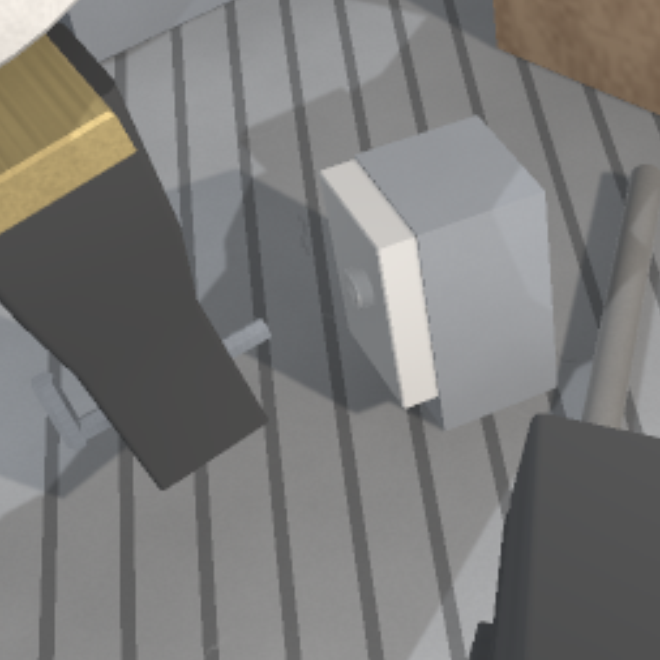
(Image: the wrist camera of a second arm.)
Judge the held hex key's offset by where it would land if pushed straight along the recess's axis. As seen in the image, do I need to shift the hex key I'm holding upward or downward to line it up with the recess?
upward
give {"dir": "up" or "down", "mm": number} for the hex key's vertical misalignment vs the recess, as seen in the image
{"dir": "down", "mm": 1}
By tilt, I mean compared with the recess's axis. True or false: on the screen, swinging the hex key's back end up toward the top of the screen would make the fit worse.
False
